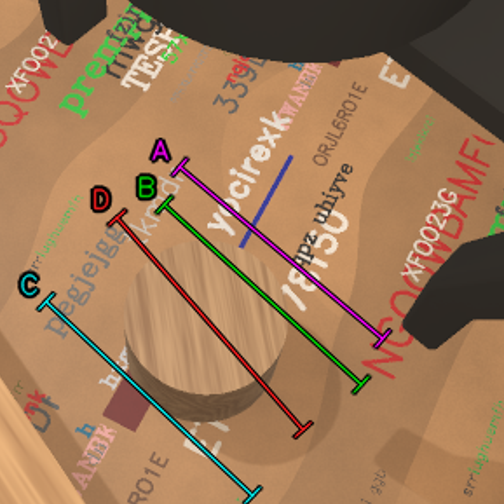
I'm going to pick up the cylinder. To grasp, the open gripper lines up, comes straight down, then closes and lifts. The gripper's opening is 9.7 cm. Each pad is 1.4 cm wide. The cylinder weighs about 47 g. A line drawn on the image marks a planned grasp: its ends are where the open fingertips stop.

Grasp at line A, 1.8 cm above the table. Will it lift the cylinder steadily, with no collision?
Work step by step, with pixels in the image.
Open fingertips: [179, 167] and [382, 338]
Way in: clear.
Between the pads: nothing. They close 0.7 cm to the side of it.
Answer: No.
